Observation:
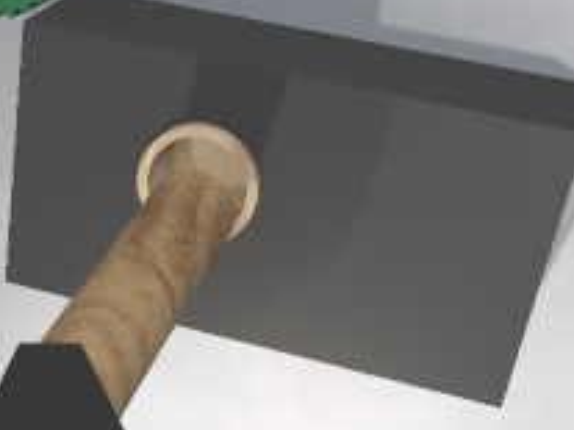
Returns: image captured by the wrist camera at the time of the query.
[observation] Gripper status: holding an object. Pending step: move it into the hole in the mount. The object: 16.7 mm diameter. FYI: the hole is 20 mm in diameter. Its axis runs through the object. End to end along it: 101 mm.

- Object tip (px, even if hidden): (194, 206)
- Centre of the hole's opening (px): (196, 187)
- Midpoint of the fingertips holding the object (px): (50, 421)
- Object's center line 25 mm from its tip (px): (155, 266)
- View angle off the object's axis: 29 degrees
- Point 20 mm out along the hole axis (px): (166, 223)
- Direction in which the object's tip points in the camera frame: [0.34, -0.54, 0.77]
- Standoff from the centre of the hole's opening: 6.9 mm
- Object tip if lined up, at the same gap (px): (186, 199)
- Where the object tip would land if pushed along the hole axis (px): (204, 194)
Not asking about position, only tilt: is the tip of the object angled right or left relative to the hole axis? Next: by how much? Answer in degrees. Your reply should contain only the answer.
0 degrees
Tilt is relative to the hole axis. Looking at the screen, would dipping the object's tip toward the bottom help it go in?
Yes
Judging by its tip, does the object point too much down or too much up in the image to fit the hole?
up
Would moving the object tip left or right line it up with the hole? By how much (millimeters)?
1.7 mm left
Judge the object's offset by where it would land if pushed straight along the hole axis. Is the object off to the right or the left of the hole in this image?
The right
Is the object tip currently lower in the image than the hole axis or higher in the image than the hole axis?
Lower
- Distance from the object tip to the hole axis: 2.1 mm
